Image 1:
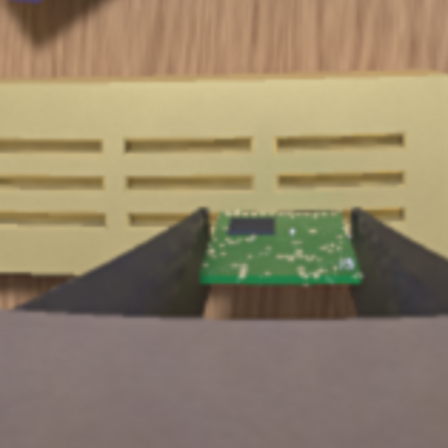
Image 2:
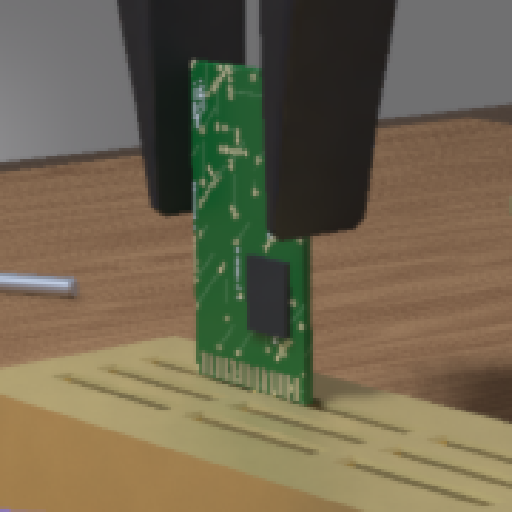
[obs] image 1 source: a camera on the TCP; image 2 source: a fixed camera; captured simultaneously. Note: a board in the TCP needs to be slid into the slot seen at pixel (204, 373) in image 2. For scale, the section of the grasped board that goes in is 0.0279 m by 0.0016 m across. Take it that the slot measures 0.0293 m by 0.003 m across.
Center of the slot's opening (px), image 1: x=341, y=218
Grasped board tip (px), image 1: x=280, y=215
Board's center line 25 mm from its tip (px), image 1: x=280, y=242
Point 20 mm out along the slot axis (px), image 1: x=348, y=239
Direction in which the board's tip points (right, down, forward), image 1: [0.00, 0.00, 1.00]
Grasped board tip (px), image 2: x=253, y=388
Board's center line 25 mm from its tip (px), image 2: x=250, y=232
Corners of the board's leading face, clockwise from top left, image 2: x=197, y=374, x=205, y=372, x=312, y=403, x=304, y=405
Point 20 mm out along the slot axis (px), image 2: x=201, y=252
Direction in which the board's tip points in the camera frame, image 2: [0.04, 0.97, 0.24]
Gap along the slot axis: 0.2 mm
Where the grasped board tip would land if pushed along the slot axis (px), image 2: x=253, y=389
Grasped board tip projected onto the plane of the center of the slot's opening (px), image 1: x=280, y=215
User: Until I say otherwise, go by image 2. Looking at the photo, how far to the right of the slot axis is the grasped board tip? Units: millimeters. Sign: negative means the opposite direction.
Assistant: 7.8
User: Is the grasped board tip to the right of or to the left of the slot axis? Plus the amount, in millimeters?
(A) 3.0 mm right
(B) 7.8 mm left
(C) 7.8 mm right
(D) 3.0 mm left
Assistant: C
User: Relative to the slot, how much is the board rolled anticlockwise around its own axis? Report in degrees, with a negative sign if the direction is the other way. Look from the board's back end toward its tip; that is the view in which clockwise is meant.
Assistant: -1
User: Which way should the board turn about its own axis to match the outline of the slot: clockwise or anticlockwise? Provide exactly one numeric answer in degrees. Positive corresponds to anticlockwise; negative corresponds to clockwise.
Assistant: 1
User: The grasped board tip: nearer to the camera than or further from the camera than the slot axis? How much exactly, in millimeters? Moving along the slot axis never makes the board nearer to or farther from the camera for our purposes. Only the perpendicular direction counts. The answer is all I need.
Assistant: 11.9 mm nearer
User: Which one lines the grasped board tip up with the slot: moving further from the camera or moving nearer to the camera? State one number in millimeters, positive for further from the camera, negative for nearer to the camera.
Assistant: 11.9
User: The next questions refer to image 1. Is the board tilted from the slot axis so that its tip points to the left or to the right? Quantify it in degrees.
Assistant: 0 degrees
